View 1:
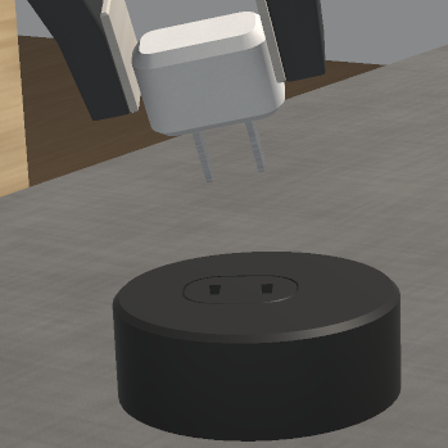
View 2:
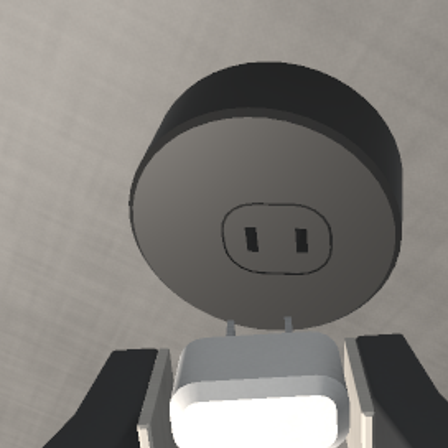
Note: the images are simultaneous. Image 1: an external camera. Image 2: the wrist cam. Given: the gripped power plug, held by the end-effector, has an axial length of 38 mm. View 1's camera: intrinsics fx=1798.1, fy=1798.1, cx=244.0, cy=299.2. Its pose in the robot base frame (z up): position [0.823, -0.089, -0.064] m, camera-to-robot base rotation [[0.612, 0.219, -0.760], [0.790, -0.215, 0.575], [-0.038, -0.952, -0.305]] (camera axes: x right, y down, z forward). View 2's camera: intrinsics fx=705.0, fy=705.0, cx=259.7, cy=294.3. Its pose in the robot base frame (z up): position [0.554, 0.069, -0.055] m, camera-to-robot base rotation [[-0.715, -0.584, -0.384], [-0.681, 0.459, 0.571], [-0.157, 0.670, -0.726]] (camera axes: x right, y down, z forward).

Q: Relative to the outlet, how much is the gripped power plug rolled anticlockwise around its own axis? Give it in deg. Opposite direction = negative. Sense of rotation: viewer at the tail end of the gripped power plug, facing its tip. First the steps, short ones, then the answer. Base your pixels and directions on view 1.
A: Across its tip, its midline runs from (207, 176) to (265, 164)
Matched to the outlet, that would run from (207, 176) to (265, 164)
So it's rolled about 0°
Answer: 0
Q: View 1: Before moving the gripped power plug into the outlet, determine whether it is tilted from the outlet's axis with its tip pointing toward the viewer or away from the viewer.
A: away
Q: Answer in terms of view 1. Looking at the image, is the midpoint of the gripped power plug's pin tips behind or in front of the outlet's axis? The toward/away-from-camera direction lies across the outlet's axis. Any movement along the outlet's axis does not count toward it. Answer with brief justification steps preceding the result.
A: View 1: tip at (236, 170), outlet at (240, 289)
View 2: tip at (260, 330), outlet at (276, 240)
Let g be the gap along the axis, d the offset away from view 1's camera, and s the offset to the right in view 1
s ≈ 0.2 mm
In view 1 it looks 28.4 mm out along the axis: 0.95 g + 0.3 d = 28.4
In view 2 it looks 20.5 mm out along the axis: 0.63 g + 0.74 d + 0.25 s = 20.5
Solving: g = 29.0 mm, d = 3.0 mm
Answer: behind
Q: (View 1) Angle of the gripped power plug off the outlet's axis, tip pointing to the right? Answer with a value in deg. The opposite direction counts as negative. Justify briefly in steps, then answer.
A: Tip at (236, 170)
30 mm back along its center line: (205, 62)
If it were straight, that would be at (231, 45)
The difference has a component of 26.0 px to the left
At about 4.32 px/mm, that's 26.0 / 4.32 = 6.0 mm
Its tail end leans asin(6.0 / 30) = 12° that way, so its tip points to the right
Answer: 12
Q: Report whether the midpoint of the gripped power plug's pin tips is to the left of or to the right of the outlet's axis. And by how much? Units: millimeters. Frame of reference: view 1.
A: 0.2 mm right
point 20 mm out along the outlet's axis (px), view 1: (237, 209)
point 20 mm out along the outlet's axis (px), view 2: (264, 293)
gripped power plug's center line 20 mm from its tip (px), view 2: (260, 375)
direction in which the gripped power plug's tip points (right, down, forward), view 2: [0.00, -0.40, 0.92]
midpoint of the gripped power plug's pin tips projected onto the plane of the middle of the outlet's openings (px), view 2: (277, 251)
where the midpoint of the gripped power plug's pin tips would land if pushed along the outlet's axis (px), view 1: (240, 285)
